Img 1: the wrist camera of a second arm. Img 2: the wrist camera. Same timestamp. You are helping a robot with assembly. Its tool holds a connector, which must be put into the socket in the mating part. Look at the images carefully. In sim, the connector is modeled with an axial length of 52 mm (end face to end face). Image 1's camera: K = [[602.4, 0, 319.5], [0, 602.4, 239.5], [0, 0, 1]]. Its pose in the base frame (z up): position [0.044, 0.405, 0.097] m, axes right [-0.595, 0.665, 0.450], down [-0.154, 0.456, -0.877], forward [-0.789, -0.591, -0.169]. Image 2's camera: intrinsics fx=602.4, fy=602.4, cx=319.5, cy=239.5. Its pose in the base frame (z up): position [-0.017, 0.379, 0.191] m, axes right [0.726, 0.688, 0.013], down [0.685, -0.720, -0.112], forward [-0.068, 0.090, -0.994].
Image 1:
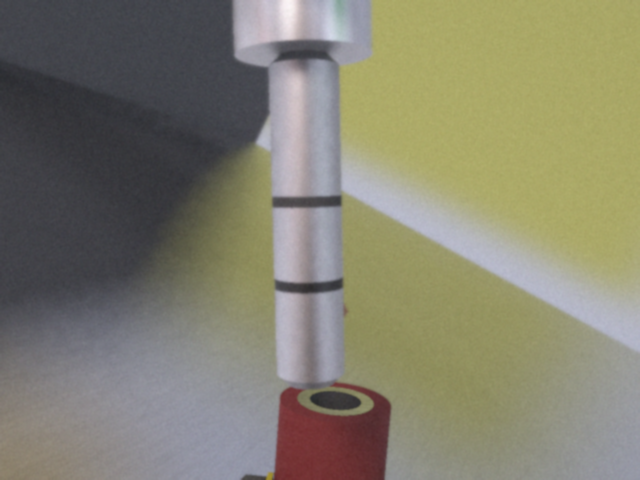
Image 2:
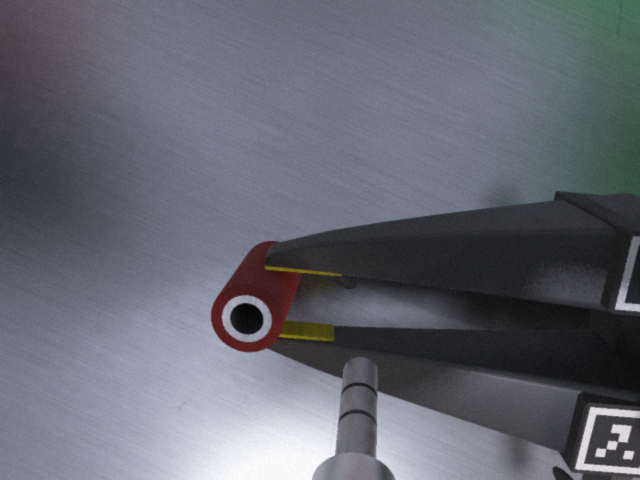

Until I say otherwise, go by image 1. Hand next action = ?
Tilt the connector's tail end 6° to the right, pivoting on its tip. Shift the connector 3 mm to the right and 24 mm away from the viewer. Then guide it straight in.
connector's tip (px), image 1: [311, 381]
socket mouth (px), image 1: [335, 400]
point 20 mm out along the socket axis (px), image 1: [347, 254]
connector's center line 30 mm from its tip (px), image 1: [303, 55]
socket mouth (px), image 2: [246, 318]
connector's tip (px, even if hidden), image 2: [360, 368]
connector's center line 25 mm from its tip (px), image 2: [355, 462]
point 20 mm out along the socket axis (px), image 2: [223, 364]
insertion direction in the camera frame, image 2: [0.09, -0.27, 0.96]
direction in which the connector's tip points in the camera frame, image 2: [0.10, -0.36, 0.93]
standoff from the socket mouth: 11 mm
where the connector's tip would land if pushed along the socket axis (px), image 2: [362, 344]

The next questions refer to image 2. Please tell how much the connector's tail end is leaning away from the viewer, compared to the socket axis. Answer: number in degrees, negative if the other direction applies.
5

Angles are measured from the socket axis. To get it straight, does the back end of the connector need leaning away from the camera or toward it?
Toward the camera

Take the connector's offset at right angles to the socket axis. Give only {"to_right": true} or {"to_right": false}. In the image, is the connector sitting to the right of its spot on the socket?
{"to_right": true}

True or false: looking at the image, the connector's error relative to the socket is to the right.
True
